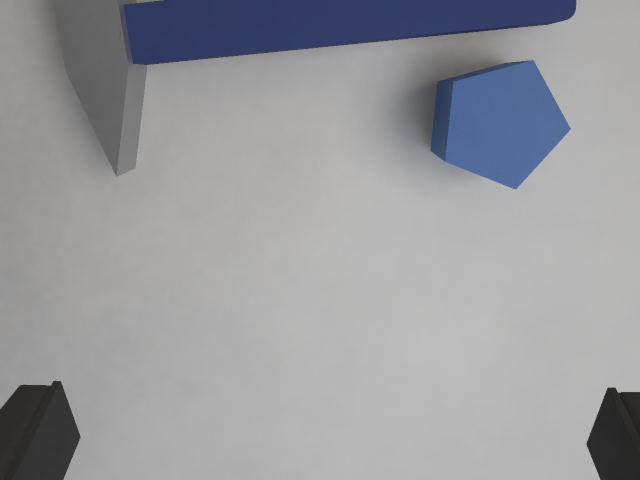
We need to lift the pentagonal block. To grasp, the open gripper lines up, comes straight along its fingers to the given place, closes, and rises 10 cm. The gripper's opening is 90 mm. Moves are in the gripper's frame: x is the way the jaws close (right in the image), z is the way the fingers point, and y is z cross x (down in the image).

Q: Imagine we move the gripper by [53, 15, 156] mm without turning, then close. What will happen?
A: It's held firmly, and lifts cleanly.
